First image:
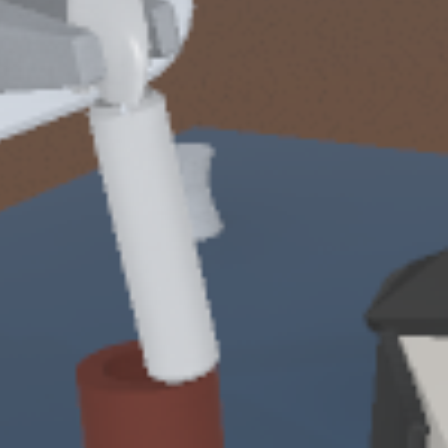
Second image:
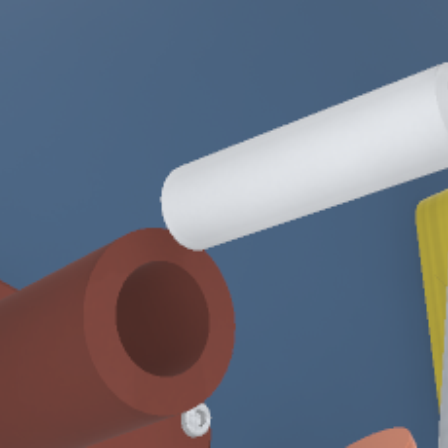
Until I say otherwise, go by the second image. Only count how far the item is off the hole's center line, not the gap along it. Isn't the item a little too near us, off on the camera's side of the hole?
No
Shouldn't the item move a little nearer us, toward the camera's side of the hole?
Yes
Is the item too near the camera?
No
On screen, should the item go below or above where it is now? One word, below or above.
below
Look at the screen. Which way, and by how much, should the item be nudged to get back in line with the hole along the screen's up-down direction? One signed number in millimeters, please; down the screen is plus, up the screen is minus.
+10.3 mm
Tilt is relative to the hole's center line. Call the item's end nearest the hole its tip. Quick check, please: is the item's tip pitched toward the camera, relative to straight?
Yes
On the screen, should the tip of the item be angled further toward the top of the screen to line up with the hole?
No
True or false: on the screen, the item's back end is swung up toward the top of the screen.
False
